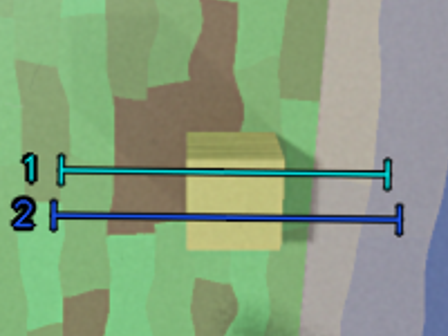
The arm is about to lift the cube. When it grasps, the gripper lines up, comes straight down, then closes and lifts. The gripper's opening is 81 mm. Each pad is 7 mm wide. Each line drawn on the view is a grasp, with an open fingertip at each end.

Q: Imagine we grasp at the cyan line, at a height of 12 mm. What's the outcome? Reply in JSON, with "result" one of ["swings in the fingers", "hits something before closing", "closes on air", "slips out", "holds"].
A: {"result": "holds"}
